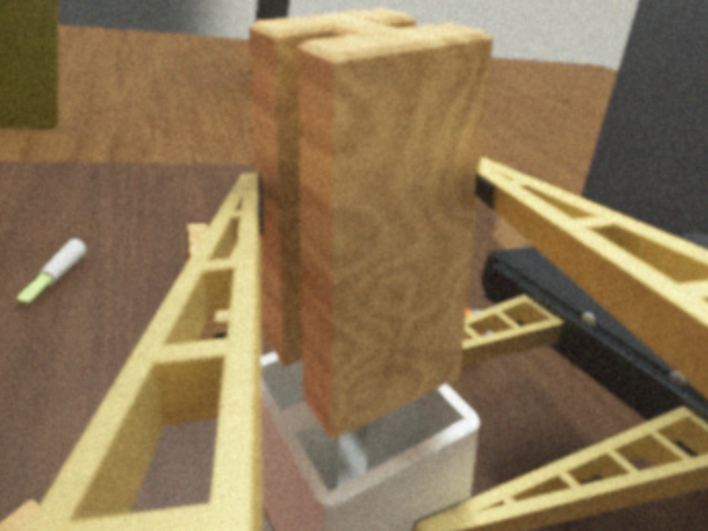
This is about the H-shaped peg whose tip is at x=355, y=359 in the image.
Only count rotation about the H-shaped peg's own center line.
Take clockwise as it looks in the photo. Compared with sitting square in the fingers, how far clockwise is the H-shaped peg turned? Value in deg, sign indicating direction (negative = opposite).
-23
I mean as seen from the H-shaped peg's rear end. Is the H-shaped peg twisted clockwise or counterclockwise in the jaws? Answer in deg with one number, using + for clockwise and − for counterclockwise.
-23
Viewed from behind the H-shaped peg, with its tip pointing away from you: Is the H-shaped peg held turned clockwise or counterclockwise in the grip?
counterclockwise
